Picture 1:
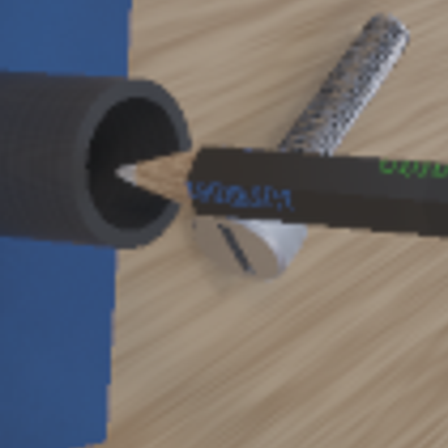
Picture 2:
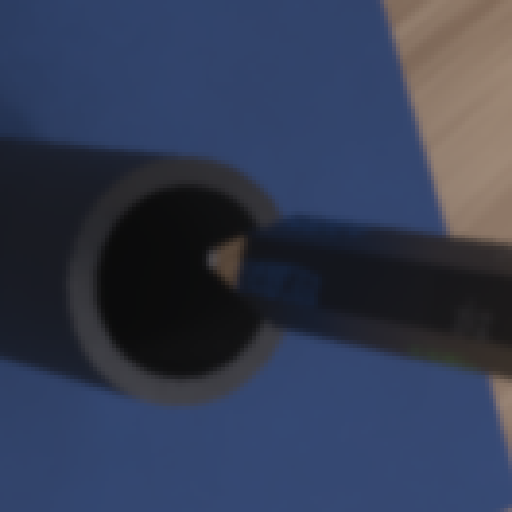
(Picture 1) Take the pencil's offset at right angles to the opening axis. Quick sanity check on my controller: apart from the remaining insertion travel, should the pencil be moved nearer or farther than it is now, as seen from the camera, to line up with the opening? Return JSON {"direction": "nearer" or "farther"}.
{"direction": "farther"}
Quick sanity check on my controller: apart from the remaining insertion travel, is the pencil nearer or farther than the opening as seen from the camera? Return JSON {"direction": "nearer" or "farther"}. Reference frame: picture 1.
{"direction": "nearer"}
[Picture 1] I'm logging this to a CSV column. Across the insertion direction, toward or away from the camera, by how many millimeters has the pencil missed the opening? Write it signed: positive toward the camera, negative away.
2.4
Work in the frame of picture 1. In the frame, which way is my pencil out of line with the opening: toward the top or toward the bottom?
bottom
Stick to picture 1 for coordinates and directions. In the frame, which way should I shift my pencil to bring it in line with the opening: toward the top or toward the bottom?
top
